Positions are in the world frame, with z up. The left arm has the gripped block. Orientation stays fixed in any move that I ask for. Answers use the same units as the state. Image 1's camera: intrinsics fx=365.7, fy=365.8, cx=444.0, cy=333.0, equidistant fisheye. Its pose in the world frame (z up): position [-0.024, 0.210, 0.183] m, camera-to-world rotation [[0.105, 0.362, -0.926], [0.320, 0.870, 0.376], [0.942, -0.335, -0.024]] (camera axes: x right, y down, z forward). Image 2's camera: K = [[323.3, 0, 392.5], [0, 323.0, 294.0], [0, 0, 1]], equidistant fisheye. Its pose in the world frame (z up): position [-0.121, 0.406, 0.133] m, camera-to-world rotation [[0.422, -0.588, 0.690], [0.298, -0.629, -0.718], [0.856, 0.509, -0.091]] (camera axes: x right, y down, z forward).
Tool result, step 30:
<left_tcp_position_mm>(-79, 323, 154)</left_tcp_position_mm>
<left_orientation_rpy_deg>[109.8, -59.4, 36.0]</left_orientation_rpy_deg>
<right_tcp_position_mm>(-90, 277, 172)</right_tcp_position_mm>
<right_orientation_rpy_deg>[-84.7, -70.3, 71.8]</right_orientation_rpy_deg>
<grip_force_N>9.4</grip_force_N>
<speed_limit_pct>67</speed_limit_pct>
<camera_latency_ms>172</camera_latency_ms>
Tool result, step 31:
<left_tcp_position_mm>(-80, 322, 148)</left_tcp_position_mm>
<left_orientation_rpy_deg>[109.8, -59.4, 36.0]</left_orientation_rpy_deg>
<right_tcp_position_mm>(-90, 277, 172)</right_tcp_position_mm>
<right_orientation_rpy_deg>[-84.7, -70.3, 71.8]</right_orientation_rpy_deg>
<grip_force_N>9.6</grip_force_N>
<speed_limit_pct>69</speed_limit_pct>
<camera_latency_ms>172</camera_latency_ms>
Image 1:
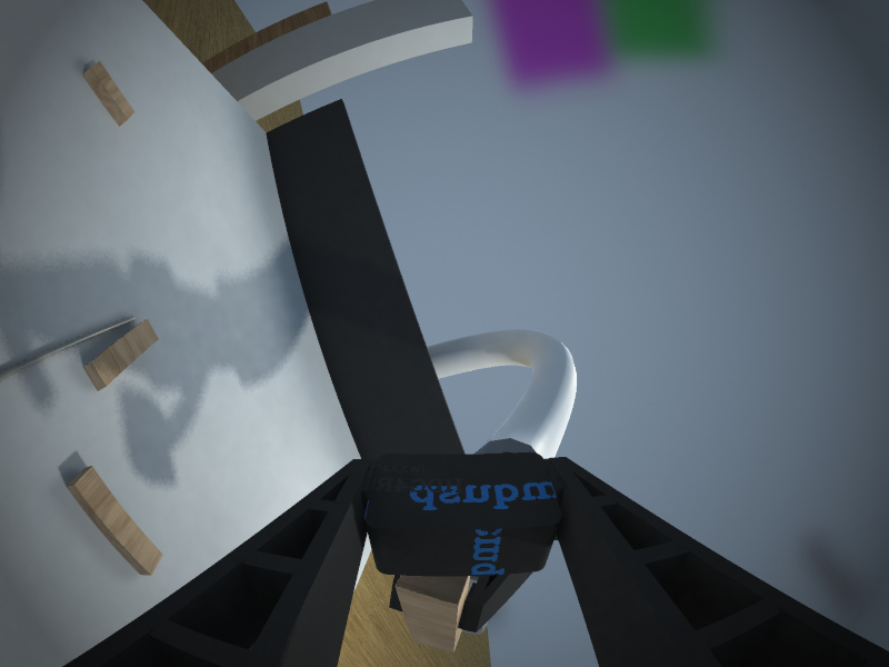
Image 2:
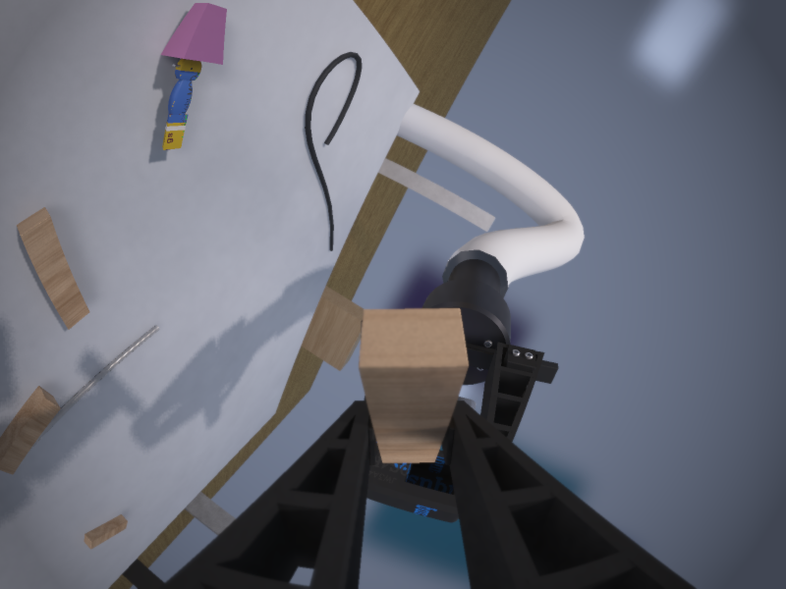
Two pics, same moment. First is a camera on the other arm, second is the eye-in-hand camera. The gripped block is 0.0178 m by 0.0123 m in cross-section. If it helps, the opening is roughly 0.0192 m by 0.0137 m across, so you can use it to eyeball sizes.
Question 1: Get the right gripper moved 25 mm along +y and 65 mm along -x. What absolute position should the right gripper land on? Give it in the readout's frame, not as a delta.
(-155, 302, 172)

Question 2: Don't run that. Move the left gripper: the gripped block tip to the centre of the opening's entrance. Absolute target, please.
(-82, 315, 163)

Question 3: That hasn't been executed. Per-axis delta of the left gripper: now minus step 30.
(-1, -1, -6)
